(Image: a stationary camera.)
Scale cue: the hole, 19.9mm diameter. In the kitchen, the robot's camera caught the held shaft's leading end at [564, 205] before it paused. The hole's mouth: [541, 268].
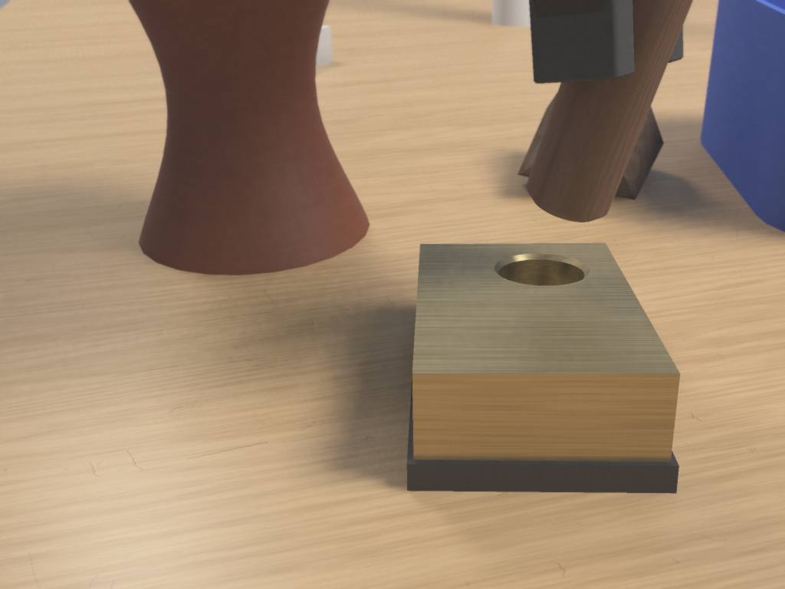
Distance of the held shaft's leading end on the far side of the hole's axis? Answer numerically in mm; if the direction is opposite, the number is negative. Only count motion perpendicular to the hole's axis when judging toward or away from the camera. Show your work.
Tip at [564, 205], hole at [541, 268]
Gap along the axis ≈ 15.2 mm
Pushed straight in, it lands at [561, 267]
Its miss has a component of 2.0 px further from the camera
Scale that way ≈ 1.44 px/mm
Offset = 2.0 / 1.44 = 1.4 mm
So: 1.4
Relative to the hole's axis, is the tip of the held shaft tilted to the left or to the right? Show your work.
Tip at [564, 205]
30 mm back along its center line: [610, 80]
If it were straight, that would be at [571, 70]
The difference has a component of 38.9 px to the right
At about 4.81 px/mm, that's 38.9 / 4.81 = 8.1 mm
Its rear end leans asin(8.1 / 30) = 16° that way, so its tip points to the left
So: left
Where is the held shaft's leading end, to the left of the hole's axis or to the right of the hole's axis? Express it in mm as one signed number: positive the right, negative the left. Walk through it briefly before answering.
Tip at [564, 205], hole at [541, 268]
Gap along the axis ≈ 15.2 mm
Pushed straight in, it lands at [561, 267]
Its miss has a component of 19.6 px to the right
Scale that way ≈ 4.33 px/mm
Offset = 19.6 / 4.33 = 4.5 mm
So: 4.5
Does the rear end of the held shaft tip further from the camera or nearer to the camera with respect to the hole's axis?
nearer
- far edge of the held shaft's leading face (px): [566, 192]
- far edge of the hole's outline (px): [542, 255]
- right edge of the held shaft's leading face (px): [597, 214]
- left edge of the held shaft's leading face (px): [532, 196]
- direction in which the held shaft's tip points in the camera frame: [-0.22, 0.82, 0.53]
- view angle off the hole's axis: 70°
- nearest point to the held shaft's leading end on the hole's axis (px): [544, 206]
